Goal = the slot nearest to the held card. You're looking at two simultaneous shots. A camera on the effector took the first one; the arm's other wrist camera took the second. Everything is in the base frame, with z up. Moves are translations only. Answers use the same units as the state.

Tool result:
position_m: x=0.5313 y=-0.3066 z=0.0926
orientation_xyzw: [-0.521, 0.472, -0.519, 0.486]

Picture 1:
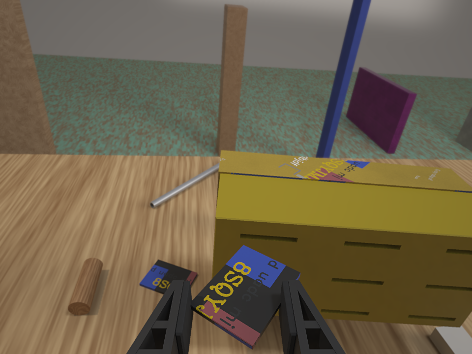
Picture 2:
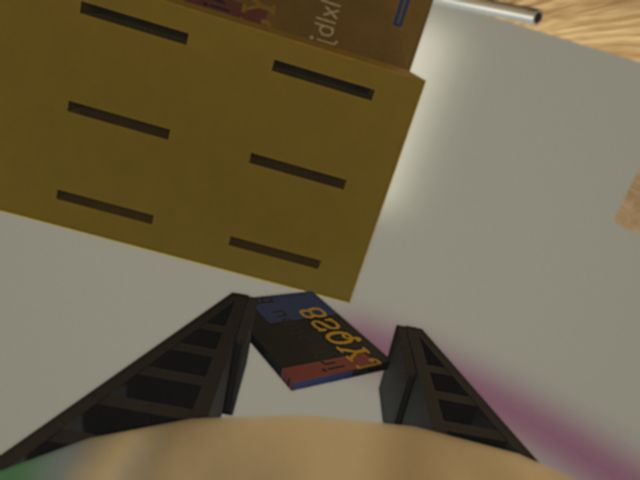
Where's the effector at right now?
x=0.5313 y=-0.3066 z=0.0926
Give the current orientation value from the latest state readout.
[-0.521, 0.472, -0.519, 0.486]
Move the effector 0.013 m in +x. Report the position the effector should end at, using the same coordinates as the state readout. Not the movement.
x=0.5443 y=-0.3066 z=0.0926
